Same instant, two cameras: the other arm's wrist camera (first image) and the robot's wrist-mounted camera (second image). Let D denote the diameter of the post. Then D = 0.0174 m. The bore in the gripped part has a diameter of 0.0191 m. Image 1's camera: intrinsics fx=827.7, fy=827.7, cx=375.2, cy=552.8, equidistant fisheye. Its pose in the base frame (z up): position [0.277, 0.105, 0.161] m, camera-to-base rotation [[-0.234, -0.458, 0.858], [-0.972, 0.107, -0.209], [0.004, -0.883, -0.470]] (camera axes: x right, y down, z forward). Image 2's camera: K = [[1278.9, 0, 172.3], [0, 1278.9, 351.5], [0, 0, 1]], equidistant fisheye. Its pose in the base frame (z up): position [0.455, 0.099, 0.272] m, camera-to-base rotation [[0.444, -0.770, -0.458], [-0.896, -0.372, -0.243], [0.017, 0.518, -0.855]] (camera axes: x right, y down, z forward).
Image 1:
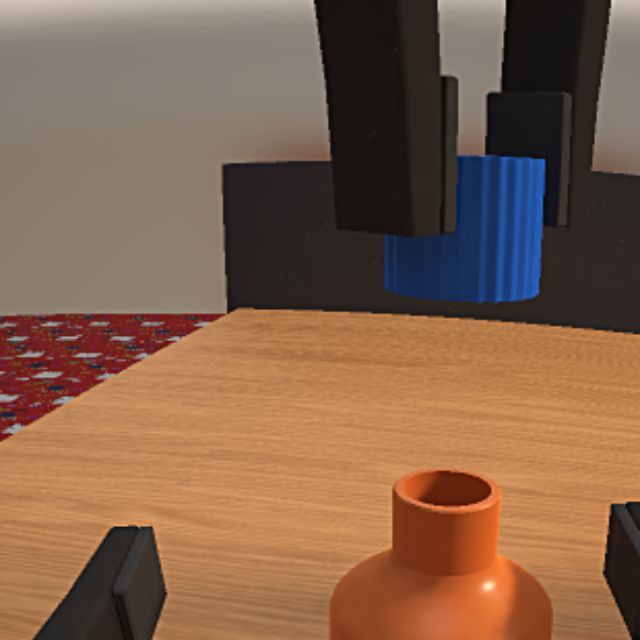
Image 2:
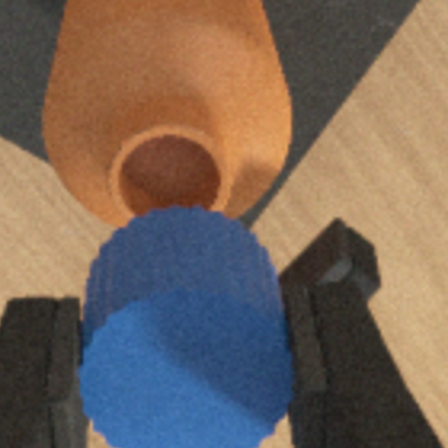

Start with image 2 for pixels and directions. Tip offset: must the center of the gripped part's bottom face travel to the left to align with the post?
yes
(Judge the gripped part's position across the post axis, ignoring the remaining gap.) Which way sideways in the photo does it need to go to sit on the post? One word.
left
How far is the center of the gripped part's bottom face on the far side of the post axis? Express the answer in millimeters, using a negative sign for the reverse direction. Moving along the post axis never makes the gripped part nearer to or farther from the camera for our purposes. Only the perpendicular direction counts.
0.3
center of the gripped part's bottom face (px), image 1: [461, 288]
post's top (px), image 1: [447, 487]
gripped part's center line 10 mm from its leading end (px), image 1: [463, 220]
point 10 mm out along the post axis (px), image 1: [449, 428]
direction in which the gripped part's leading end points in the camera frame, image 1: [0.00, 0.88, 0.47]
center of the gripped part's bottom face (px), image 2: [182, 293]
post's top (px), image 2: [169, 182]
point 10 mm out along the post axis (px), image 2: [170, 212]
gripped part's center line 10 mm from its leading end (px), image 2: [184, 336]
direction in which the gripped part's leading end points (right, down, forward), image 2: [-0.02, -0.52, 0.85]
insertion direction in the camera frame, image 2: [-0.02, -0.52, 0.85]
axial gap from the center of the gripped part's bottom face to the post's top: 31.9 mm
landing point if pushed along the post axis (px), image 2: [176, 183]
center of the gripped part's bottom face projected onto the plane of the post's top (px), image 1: [453, 486]
